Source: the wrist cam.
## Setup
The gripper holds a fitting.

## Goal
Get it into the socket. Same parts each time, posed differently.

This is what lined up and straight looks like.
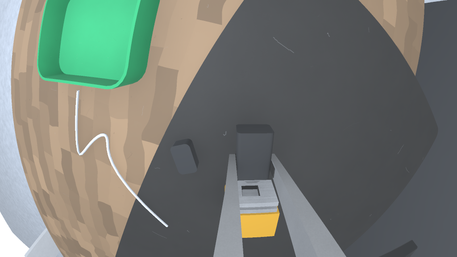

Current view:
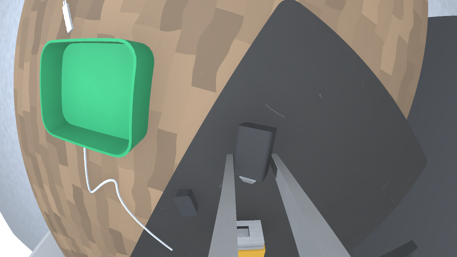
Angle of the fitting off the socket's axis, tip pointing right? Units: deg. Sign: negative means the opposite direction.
-5.8
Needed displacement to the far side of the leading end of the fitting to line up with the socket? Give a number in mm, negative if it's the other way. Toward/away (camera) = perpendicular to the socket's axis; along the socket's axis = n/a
2.0
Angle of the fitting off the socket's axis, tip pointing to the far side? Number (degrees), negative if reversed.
-7.5
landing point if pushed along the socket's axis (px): [244, 232]
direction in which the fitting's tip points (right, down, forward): [-0.12, 0.97, 0.21]
